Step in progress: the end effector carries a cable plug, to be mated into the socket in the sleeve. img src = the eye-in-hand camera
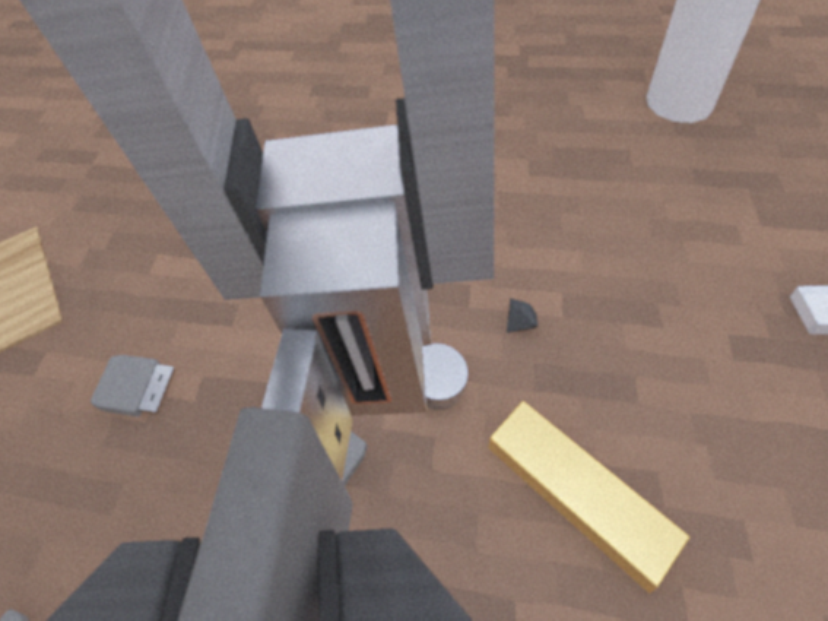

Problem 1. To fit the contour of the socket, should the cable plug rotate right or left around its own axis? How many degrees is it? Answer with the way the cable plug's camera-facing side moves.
left, 1°

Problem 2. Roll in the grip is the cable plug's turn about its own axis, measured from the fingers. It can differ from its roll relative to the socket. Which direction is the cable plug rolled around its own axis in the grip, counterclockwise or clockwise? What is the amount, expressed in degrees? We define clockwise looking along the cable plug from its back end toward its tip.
counterclockwise, 11°

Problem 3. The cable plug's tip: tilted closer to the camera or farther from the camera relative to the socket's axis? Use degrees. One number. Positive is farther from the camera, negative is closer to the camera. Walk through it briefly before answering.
If it were straight, the cable plug would be seen about 67° from end-on
It's seen about 67° from end-on
Its back end leans 67 - 67 = 0°
Answer: 0

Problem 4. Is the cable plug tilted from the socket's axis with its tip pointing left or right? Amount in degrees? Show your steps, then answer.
Tip at (321, 378)
20 mm back along its center line: (288, 534)
If it were straight, that would be at (314, 538)
The difference has a component of 26.0 px left
At about 8.28 px/mm, that's 26.0 / 8.28 = 3.1 mm
Its back end leans asin(3.1 / 20) = 9° that way, so its tip points right
Answer: right, 9°
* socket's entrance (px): (356, 363)
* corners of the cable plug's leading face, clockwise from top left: (283, 327), (317, 330), (353, 419), (324, 415)
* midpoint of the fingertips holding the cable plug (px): (260, 553)
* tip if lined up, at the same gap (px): (356, 370)
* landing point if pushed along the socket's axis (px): (322, 370)
